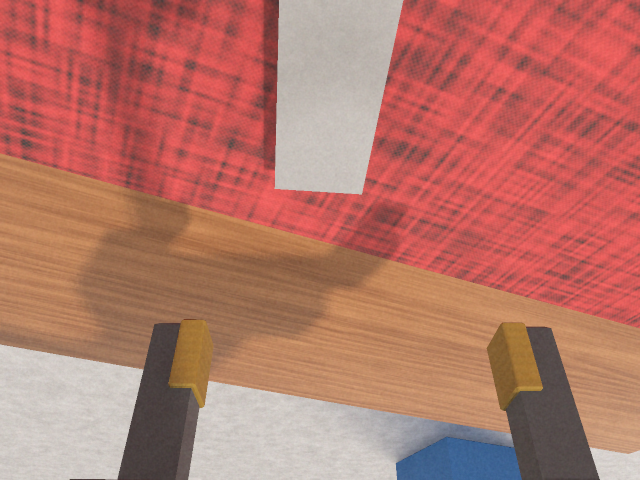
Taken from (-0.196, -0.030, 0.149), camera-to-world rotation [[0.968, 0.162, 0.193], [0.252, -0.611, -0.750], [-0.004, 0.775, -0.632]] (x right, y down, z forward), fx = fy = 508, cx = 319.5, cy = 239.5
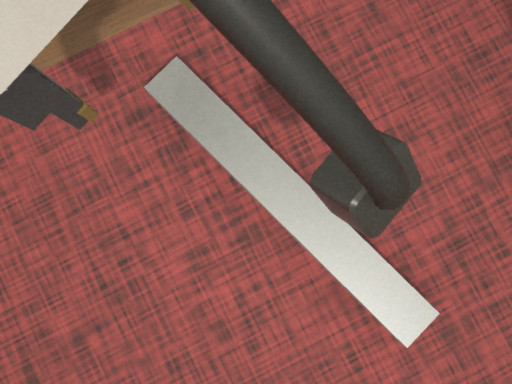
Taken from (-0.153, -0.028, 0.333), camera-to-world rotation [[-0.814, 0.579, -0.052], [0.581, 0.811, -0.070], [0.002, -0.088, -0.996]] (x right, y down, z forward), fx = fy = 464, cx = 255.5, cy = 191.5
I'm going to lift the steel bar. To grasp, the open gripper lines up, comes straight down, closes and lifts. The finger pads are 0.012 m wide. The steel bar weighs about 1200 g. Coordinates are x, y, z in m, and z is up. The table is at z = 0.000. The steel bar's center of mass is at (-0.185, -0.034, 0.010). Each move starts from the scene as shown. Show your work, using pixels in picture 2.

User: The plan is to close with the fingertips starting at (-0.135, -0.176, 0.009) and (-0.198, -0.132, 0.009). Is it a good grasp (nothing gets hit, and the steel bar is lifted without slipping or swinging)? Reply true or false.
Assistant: Open fingertips: (114, 77) and (222, 77)
Their height above the table: 0.009 m
Way in: clear.
The fingers overlap it by 0.011 m from their tips.
They meet a corner or a slope.
That's too steep for friction to hold.
Answer: false

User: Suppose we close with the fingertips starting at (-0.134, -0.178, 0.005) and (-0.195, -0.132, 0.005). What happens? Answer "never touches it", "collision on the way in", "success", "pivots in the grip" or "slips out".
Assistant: Open fingertips: (112, 79) and (219, 81)
Their height above the table: 0.005 m
Way in: clear.
The fingers overlap it by 0.016 m from their tips.
They meet a corner or a slope.
That's too steep for friction to hold.
Answer: slips out
